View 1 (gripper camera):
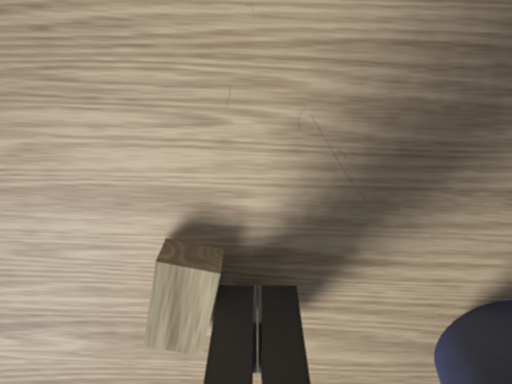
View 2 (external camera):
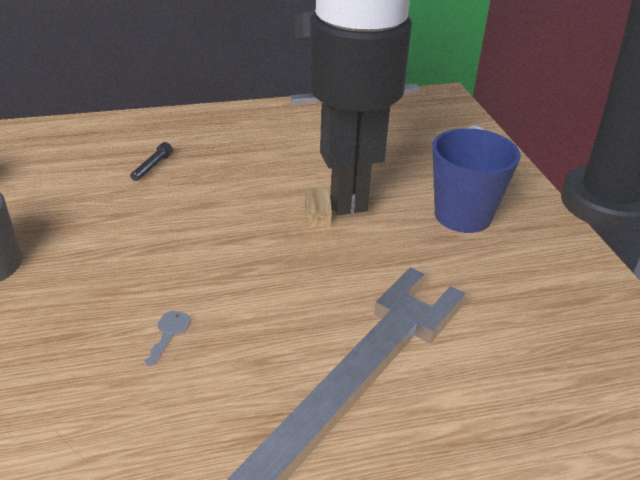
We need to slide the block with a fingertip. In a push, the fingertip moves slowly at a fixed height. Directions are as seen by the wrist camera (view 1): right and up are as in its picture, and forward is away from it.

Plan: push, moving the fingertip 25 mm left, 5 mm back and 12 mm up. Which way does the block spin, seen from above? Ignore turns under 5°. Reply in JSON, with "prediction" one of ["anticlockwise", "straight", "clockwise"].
{"prediction": "anticlockwise"}

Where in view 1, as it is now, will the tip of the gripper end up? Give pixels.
(192, 282)

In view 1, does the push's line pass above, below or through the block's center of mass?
Above it
